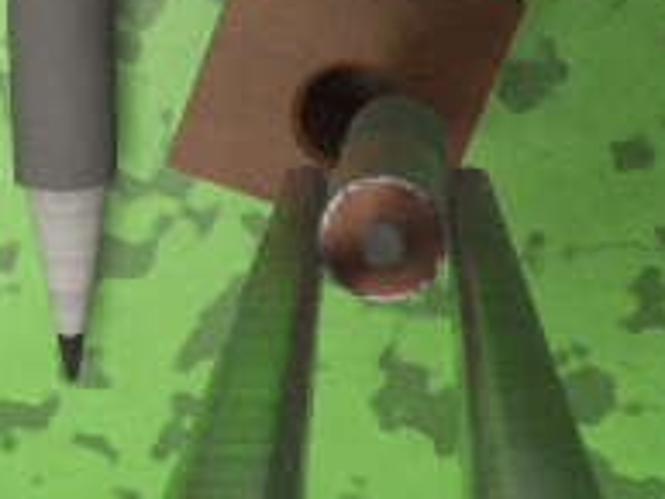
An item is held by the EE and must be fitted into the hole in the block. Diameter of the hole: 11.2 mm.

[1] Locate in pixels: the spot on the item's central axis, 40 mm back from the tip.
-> [384, 228]

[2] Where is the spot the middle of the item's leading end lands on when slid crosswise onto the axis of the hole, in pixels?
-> [347, 143]

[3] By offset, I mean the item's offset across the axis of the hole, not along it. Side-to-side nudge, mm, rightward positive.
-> -5 mm

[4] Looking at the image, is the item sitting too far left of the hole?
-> No

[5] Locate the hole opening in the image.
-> [349, 116]

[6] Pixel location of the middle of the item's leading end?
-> [396, 143]

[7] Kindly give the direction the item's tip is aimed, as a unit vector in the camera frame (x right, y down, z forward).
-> [-0.03, -0.16, 0.99]

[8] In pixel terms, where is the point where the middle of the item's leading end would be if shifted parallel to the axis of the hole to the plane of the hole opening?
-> [396, 116]

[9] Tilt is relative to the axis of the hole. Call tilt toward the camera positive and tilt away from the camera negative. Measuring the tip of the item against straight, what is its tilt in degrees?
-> -7°

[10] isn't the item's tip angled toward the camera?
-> no

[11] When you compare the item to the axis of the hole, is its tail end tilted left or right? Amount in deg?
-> Left, 2 degrees

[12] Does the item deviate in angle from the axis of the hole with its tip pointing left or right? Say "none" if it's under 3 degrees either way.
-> none
